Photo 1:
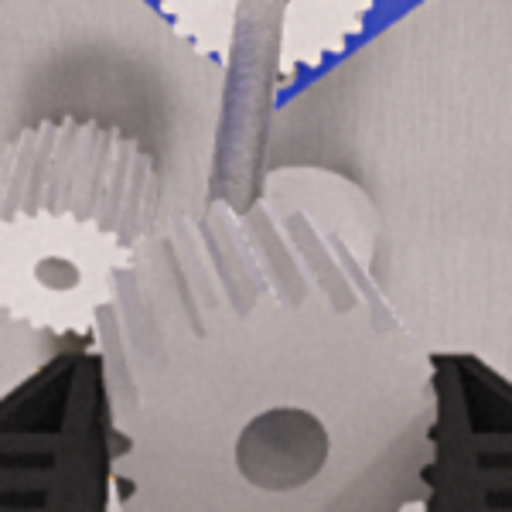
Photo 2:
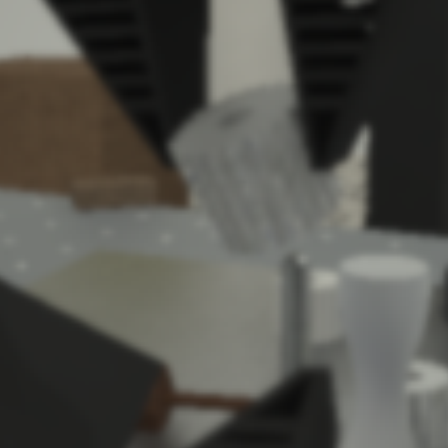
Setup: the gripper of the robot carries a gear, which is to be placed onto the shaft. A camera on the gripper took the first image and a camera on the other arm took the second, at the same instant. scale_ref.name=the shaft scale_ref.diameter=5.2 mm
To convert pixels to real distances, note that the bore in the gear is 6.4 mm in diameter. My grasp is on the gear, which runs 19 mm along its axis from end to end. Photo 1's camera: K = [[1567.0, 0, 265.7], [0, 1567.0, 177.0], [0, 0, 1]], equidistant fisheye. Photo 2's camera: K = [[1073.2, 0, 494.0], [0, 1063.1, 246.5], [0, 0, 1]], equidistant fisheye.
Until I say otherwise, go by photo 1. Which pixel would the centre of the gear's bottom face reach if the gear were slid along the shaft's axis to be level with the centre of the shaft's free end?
(242, 272)
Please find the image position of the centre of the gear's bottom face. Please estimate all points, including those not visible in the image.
(234, 338)
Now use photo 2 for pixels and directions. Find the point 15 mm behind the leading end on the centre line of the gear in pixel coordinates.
(245, 139)
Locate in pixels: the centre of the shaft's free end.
(295, 254)
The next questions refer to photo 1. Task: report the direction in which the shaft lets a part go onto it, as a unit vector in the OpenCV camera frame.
[0.07, -0.65, 0.76]
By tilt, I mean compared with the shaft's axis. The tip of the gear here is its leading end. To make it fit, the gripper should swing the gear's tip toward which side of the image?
Right
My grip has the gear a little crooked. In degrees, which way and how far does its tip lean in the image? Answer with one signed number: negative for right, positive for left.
12°
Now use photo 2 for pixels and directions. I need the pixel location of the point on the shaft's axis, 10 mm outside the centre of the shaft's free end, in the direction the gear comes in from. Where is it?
(296, 197)
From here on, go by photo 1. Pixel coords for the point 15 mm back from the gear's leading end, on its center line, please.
(270, 422)
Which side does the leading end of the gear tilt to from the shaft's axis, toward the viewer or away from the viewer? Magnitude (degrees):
away, 24°
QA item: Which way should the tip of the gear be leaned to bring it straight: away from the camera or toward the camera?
The tip should be leaned 24° toward the camera.
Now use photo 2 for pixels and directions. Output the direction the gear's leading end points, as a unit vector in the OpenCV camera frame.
[0.28, 0.80, 0.53]
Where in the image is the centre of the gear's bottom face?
(279, 214)
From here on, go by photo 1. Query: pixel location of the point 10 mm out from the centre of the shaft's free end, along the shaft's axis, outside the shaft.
(210, 385)
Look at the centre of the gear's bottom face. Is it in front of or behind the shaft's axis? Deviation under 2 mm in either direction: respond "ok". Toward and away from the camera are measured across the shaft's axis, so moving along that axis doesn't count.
in front
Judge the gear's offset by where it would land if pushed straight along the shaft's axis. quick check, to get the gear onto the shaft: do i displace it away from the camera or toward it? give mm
away from the camera, 2.9 mm
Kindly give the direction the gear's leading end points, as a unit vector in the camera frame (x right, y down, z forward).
[-0.18, -0.30, 0.94]
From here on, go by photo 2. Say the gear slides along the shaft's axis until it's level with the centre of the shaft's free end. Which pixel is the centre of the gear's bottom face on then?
(279, 257)
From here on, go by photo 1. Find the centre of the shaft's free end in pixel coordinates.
(222, 295)
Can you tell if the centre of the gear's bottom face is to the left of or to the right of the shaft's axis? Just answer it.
right
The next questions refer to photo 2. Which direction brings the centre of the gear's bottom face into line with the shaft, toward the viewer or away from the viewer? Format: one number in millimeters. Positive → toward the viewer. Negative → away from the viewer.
-1.8
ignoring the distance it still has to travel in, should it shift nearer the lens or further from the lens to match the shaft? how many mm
further from the lens, 1.8 mm
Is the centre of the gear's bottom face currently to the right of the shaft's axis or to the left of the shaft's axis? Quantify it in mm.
left, 2.7 mm
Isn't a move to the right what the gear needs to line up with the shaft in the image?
Yes
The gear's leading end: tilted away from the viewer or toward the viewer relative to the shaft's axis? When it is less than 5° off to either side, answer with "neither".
away
